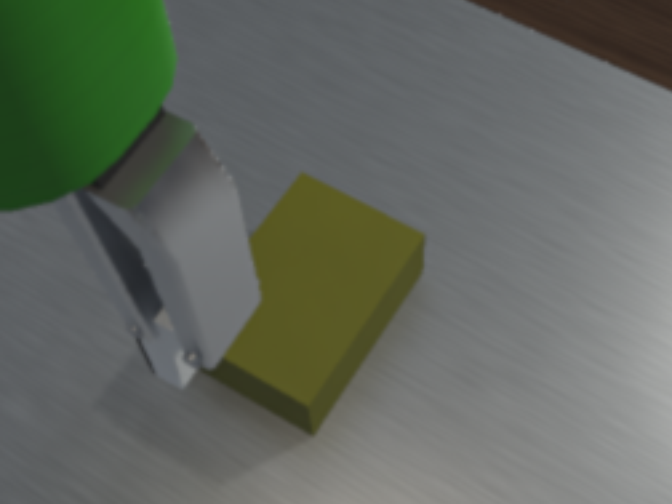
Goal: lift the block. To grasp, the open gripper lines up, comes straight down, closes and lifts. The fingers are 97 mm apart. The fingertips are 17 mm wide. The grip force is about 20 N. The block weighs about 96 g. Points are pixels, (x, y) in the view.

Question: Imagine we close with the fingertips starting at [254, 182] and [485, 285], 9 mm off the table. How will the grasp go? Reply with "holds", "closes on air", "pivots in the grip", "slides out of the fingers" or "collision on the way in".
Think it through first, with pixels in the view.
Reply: Way in: clear.
The fingers overlap it by 18 mm from their tips.
Width at the pads: 51 mm
Once gripped, the pads press on it head-on.
Weight: about 96 g
Center of mass: [307, 299], 35 mm horizontally from the middle of where it's gripped
The pads can hold that.
Answer: holds
